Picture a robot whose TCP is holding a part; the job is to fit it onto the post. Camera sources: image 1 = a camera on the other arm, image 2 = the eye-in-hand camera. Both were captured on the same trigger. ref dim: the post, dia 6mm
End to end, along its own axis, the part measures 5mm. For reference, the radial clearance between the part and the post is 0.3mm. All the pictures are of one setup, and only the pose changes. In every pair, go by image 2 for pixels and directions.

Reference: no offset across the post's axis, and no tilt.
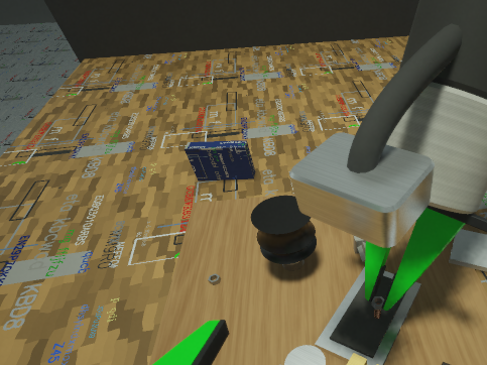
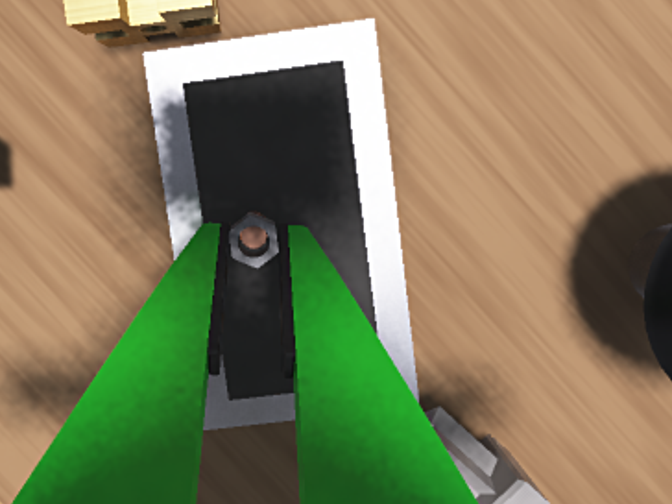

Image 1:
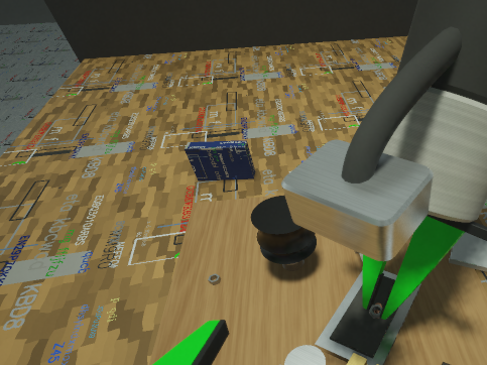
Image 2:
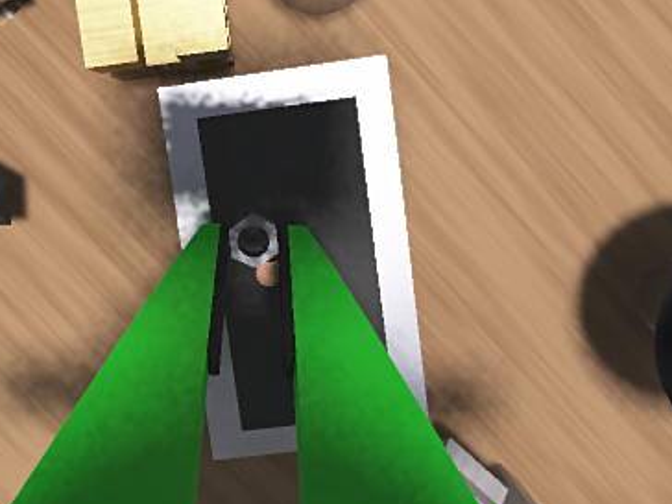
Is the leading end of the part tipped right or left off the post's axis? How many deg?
1° right

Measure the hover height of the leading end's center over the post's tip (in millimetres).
2
